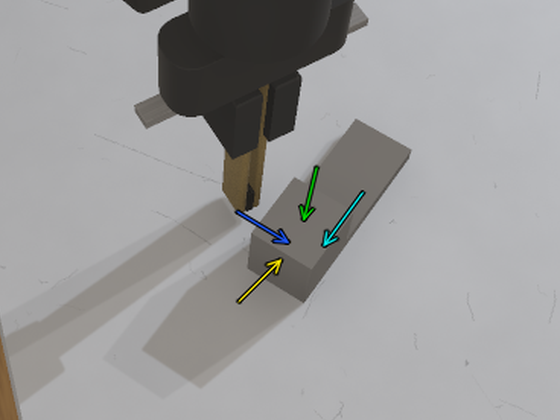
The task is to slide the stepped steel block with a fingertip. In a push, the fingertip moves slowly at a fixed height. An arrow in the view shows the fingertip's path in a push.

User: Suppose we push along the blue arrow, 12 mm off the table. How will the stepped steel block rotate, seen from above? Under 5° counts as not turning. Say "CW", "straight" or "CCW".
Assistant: CCW
